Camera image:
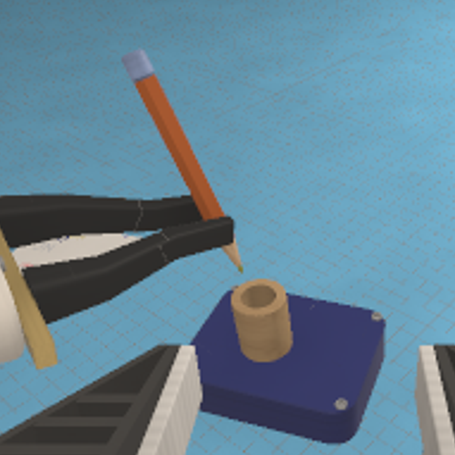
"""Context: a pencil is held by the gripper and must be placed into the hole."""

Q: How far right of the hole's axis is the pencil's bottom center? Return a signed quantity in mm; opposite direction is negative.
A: -4.8

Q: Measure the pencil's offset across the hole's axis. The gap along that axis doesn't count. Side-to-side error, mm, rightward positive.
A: -4.8 mm

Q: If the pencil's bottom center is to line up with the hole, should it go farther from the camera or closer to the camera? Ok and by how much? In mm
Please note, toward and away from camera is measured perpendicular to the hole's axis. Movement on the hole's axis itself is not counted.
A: farther, 1.4 mm

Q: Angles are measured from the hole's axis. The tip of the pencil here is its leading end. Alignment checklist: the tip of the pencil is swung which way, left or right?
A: right

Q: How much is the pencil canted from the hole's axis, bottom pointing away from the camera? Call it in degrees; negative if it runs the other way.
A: -16

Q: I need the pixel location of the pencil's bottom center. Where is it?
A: x=242, y=272

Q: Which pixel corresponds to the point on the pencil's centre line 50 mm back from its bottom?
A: x=186, y=162

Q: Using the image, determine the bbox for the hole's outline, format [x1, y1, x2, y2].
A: [240, 284, 276, 308]

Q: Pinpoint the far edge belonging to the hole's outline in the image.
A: x=256, y=285

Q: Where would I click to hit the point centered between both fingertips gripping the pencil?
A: x=220, y=217

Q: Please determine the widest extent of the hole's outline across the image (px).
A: 36 px

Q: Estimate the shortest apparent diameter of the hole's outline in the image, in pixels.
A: 23 px

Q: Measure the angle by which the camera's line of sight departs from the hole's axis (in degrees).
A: 49°

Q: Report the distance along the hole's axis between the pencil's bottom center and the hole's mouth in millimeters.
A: 15.5 mm

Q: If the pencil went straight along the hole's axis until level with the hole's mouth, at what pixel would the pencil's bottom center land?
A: x=248, y=300

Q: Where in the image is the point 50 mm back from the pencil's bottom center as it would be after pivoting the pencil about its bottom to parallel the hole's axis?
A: x=221, y=166
